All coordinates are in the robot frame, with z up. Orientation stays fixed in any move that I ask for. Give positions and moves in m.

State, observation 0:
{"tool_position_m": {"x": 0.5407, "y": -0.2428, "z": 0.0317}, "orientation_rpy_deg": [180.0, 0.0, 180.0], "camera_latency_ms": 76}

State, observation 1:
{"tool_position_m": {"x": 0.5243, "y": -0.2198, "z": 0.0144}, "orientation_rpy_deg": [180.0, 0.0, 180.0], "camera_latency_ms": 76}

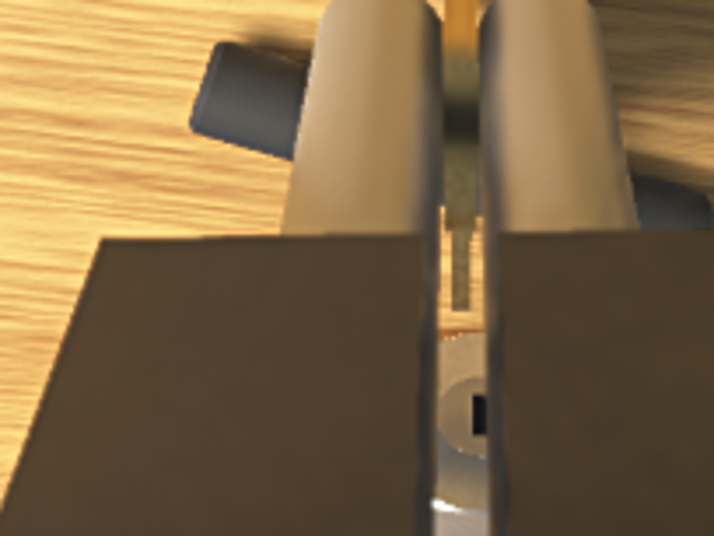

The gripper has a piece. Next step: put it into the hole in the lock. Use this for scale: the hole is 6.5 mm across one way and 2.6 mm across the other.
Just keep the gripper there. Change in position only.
{"x": 0.0000, "y": 0.0000, "z": 0.0000}
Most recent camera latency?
76 ms
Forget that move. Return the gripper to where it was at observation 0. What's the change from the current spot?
{"x": 0.0164, "y": -0.0230, "z": 0.0173}
